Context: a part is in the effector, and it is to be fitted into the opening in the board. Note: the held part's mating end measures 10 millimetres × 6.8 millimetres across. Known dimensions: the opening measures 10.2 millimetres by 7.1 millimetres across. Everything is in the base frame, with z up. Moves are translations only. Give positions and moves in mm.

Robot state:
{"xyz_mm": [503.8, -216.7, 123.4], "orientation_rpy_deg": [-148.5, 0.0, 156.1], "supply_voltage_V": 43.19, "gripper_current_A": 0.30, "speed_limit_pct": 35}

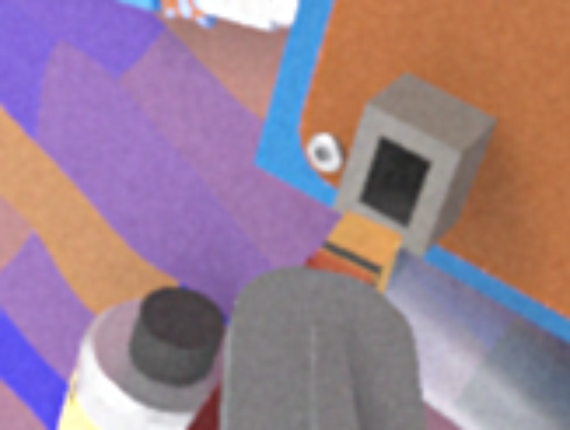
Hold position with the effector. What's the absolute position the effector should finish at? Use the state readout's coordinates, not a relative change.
[503.8, -216.7, 123.4]
